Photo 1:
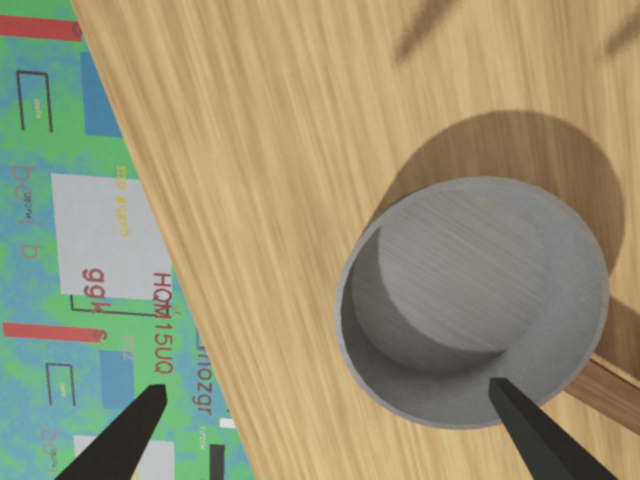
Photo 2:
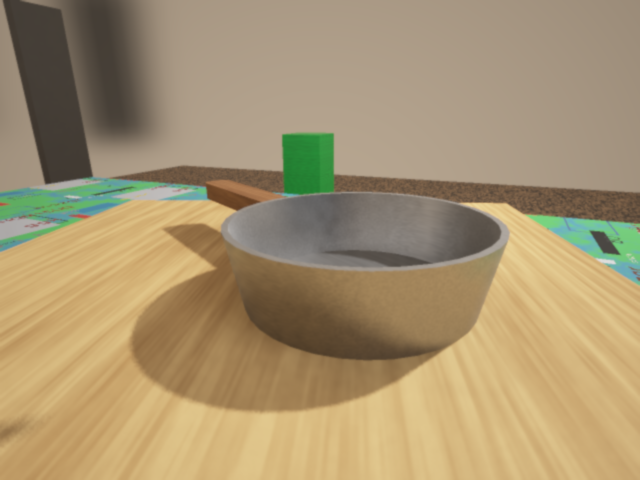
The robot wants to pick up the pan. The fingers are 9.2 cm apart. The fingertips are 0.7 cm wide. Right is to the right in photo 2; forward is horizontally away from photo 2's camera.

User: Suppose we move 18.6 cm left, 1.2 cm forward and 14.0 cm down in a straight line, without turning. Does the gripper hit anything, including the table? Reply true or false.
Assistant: true
